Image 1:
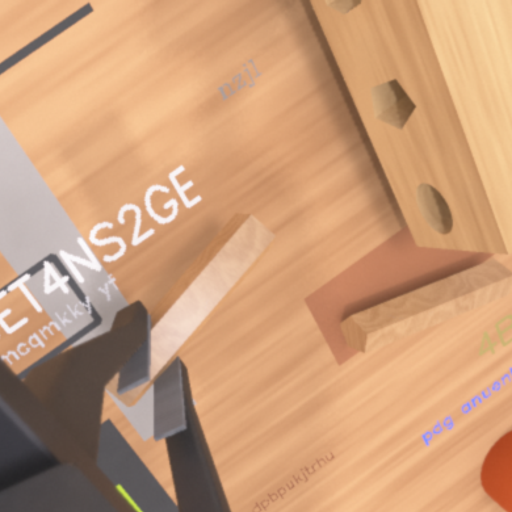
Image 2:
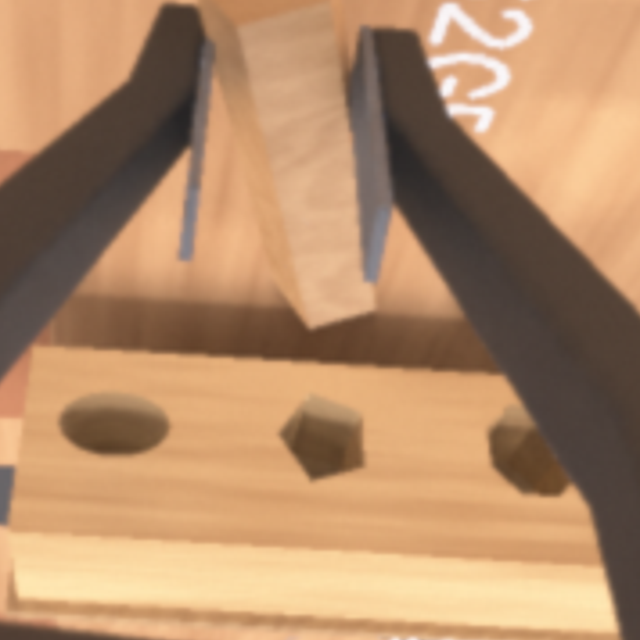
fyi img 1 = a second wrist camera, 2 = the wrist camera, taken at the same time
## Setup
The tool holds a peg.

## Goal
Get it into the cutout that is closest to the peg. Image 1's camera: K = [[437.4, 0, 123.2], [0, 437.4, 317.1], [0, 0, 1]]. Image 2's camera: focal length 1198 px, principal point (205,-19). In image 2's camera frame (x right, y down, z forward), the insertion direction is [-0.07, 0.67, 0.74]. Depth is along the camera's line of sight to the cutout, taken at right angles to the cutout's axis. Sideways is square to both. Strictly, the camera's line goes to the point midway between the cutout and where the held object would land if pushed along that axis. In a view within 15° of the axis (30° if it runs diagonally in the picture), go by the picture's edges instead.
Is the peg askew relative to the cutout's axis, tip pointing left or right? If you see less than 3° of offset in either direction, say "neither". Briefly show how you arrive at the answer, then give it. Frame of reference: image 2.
Tip at (328,277)
50 mm back along its center line: (289,79)
If it were straight, that would be at (388,76)
The difference has a component of 92.4 px left
At about 8.34 px/mm, that's 92.4 / 8.34 = 11.1 mm
Its tail end leans asin(11.1 / 50) = 13° that way, so its tip points right
Answer: right
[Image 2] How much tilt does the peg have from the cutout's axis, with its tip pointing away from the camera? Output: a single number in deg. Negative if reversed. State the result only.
+5
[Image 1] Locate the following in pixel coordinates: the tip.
(256,228)
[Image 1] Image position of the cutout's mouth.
(391,104)
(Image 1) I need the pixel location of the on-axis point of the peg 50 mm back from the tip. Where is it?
(155,345)
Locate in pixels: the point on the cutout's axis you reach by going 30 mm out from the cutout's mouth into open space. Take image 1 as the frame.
(315,160)
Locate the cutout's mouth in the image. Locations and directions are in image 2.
(324,436)
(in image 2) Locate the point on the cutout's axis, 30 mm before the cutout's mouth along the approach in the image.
(350,366)
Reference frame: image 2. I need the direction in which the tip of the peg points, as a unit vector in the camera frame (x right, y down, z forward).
[0.17, 0.66, 0.73]
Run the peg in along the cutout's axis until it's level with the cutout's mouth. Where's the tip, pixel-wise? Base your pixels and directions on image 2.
(285,425)
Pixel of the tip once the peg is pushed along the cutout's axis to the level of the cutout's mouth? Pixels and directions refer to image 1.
(395,126)
